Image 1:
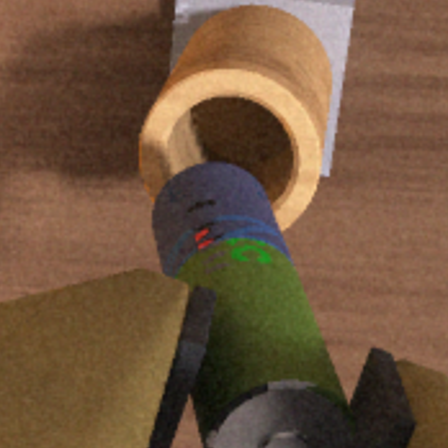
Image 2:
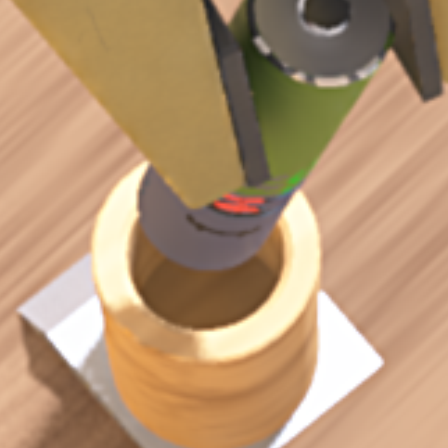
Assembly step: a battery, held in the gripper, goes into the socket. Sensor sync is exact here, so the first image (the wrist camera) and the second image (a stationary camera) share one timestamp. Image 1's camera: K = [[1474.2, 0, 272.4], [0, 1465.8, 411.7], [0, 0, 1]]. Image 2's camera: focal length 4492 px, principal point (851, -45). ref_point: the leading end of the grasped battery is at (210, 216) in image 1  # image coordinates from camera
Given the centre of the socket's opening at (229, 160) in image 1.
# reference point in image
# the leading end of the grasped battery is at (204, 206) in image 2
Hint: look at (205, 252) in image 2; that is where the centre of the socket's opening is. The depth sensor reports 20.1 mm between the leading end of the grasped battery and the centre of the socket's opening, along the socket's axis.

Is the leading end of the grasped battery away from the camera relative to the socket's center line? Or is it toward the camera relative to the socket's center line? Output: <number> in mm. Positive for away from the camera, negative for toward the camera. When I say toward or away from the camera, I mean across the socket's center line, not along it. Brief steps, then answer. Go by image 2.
Image 2: leading end at (204, 206), socket at (205, 252)
Image 1: leading end at (210, 216), socket at (229, 160)
Let g be the gap along the axis, d the offset away from image 2's camera, and s the offset to the right in image 2
s ≈ 0.3 mm
In image 2 it looks 4.7 mm out along the axis: 0.27 g + 0.96 d = 4.7
In image 1 it looks 6.9 mm out along the axis: 0.31 g - 0.88 d + 0.35 s = 6.9
Solving: g = 19.9 mm, d = -0.7 mm
So: -0.7
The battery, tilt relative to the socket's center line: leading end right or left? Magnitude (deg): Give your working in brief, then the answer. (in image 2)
Leading end at (204, 206)
50 mm back along its center line: (322, 13)
If it were straight, that would be at (189, 56)
The difference has a component of 137.7 px right
At about 10.89 px/mm, that's 137.7 / 10.89 = 12.6 mm
Its back end leans asin(12.6 / 50) = 15° that way, so its leading end points left
So: 15° left
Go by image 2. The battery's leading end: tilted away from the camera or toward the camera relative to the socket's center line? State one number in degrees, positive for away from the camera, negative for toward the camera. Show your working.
Leading end at (204, 206)
50 mm back along its center line: (322, 13)
If it were straight, that would be at (189, 56)
The difference has a component of 34.9 px away from the camera
At about 10.26 px/mm, that's 34.9 / 10.26 = 3.4 mm
Its back end leans asin(3.4 / 50) = 4° that way, so its leading end points toward the camera
So: -4
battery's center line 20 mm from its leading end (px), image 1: (235, 294)
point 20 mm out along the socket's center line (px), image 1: (212, 209)
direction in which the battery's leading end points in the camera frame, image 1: [-0.17, -0.54, 0.83]
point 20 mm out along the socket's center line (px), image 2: (200, 200)
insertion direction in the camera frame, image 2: [-0.11, 0.33, 0.94]
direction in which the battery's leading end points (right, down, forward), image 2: [-0.34, 0.41, 0.85]
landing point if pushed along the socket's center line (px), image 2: (209, 258)
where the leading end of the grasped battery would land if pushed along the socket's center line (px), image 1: (227, 166)
